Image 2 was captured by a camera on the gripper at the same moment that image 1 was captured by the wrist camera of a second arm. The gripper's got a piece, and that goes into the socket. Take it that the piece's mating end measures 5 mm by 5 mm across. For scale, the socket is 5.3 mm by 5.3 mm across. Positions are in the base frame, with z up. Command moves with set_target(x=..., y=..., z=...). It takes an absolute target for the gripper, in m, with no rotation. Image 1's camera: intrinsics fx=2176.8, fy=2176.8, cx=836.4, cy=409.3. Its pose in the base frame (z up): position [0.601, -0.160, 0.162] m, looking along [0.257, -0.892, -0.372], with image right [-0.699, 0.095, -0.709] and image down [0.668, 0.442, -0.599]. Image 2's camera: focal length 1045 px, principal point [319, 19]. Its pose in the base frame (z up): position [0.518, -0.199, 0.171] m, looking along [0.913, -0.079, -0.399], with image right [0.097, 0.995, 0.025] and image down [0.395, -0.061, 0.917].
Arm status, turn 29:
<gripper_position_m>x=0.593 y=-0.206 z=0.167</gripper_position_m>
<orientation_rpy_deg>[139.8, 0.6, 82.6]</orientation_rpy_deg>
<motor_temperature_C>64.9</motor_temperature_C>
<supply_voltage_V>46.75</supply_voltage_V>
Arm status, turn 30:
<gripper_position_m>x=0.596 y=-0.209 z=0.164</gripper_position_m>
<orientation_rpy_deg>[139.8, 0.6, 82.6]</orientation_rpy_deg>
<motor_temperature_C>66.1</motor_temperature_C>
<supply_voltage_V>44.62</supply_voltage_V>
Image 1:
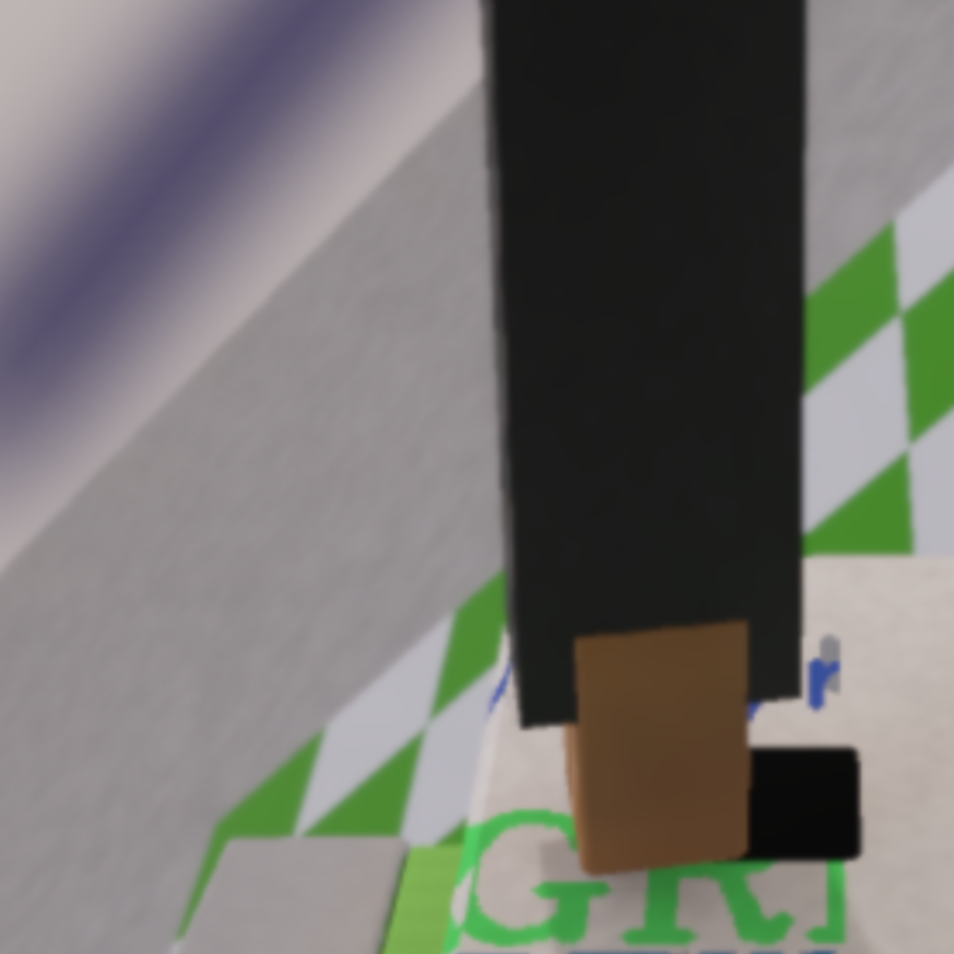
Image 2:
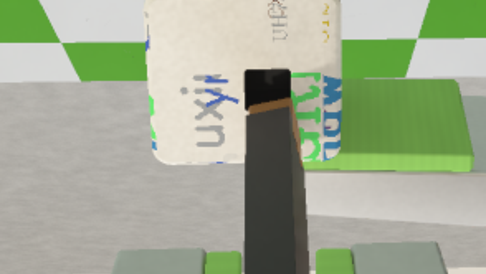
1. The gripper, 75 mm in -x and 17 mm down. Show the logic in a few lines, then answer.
Now at x=0.596 y=-0.209 z=0.164
Move by x=-0.075 y=0.000 z=-0.017
x: 0.596 - 0.075 = 0.521
y: -0.209 + 0.000 = -0.209
z: 0.164 - 0.017 = 0.147
Answer: set_target(x=0.521, y=-0.209, z=0.147)
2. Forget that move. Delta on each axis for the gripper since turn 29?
x=0.003 y=-0.003 z=-0.003
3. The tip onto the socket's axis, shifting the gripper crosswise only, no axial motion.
set_target(x=0.593, y=-0.209, z=0.161)
